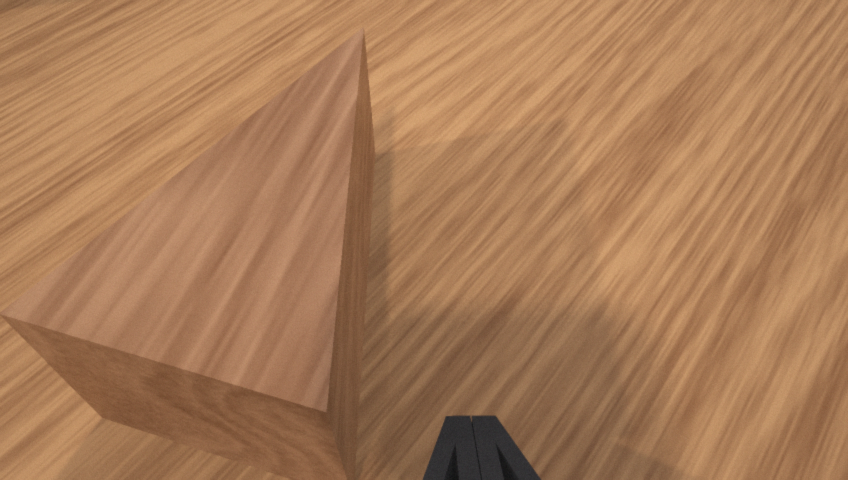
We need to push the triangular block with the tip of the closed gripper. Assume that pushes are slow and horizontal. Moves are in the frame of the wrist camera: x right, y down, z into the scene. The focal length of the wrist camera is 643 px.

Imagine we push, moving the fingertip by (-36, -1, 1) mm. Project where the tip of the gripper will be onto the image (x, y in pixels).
(269, 436)

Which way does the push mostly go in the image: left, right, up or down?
left

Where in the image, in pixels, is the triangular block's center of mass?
(268, 280)

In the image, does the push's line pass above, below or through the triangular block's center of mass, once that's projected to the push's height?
Below it

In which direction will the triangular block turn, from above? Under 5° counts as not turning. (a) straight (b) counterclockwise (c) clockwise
c

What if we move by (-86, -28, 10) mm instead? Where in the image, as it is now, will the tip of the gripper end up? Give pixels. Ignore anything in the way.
(27, 286)

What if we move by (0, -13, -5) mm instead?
(472, 377)
